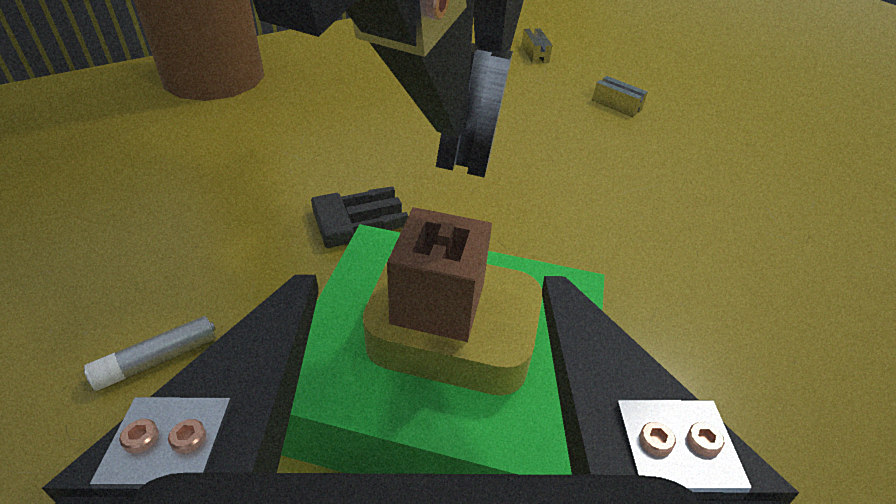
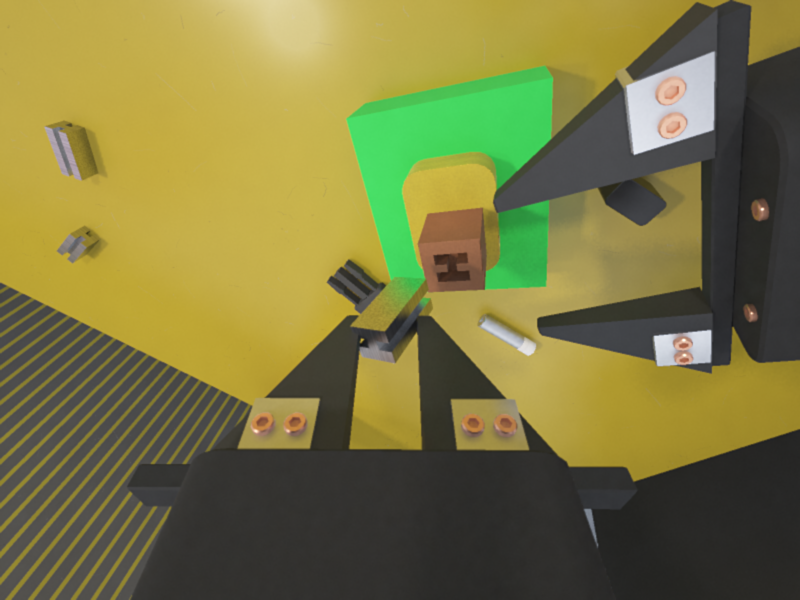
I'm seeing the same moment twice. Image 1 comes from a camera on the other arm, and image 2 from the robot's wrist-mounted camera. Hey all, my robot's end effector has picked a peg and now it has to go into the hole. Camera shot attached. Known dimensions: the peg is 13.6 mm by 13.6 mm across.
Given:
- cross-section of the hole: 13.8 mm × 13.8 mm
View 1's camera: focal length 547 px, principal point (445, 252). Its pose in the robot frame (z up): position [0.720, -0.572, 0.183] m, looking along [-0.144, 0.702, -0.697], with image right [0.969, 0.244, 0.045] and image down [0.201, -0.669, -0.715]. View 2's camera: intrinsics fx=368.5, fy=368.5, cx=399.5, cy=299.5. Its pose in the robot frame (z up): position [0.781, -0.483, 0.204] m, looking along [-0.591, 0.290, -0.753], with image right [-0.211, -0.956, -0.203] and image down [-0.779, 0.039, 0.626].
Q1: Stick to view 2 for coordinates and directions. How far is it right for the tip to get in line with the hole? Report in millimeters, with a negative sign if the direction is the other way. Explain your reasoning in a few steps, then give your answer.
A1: Tip at (414, 292), hole at (452, 267)
Gap along the axis ≈ 18.8 mm
Pushed straight in, it lands at (421, 265)
Its miss has a component of 30.1 px left
Scale that way ≈ 2.39 px/mm
Offset = 30.1 / 2.39 = 12.6 mm
=> +12.6
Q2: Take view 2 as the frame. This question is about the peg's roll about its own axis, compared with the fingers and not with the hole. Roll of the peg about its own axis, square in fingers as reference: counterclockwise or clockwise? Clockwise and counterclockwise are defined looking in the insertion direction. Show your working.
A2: Across its tip, its midline runs from (398, 291) to (429, 293)
Square in the fingers, that would run from (398, 287) to (430, 297)
So it's rolled about 16° counterclockwise
=> counterclockwise
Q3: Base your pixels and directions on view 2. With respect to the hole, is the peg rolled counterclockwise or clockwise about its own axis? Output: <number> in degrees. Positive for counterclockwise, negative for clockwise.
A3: +3
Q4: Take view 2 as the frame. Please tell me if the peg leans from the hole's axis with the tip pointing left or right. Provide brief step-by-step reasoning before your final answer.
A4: Tip at (414, 292)
30 mm back along its center line: (374, 343)
If it were straight, that would be at (397, 349)
The difference has a component of 24.8 px left
At about 3.05 px/mm, that's 24.8 / 3.05 = 8.1 mm
Its tail end leans asin(8.1 / 30) = 16° that way, so its tip points right
=> right
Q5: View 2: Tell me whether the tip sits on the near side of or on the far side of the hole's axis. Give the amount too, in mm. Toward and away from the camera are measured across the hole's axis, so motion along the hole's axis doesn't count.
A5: 2.1 mm to the far side
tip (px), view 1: (463, 164)
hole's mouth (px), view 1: (441, 240)
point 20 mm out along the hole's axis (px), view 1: (444, 185)
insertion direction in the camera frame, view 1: [-0.04, 0.72, 0.70]
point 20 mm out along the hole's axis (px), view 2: (446, 297)
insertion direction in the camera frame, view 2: [0.20, -0.63, 0.75]
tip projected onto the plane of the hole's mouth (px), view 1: (459, 215)
